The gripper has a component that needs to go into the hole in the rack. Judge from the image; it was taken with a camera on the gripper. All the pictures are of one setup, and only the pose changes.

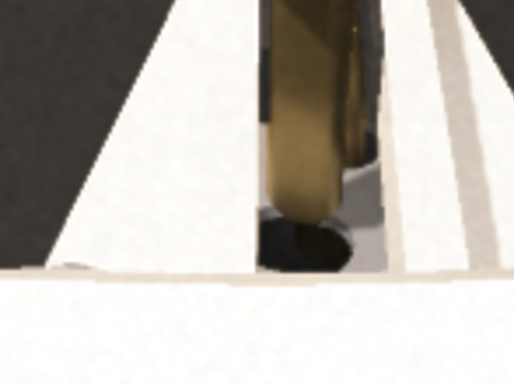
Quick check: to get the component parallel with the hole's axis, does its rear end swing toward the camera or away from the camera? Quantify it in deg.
0 deg

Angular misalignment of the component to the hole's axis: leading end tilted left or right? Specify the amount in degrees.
0 deg

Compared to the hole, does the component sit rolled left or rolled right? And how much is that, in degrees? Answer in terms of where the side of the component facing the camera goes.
0 deg

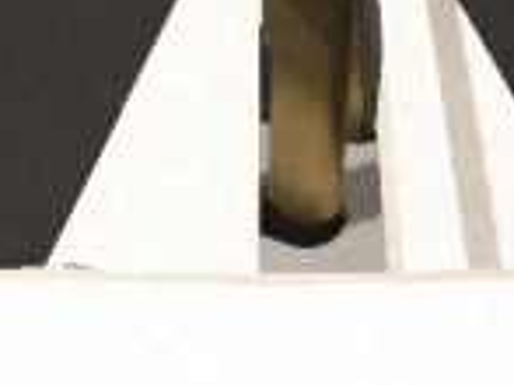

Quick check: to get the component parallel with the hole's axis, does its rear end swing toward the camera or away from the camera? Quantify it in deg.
0 deg

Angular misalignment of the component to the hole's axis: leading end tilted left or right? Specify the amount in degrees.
0 deg

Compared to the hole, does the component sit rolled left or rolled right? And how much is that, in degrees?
0 deg

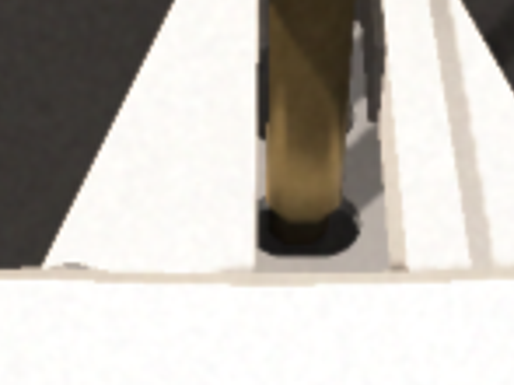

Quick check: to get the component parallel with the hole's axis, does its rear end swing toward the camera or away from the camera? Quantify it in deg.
0 deg

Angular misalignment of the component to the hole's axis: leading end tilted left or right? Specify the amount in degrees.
0 deg

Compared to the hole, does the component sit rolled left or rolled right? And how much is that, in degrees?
0 deg
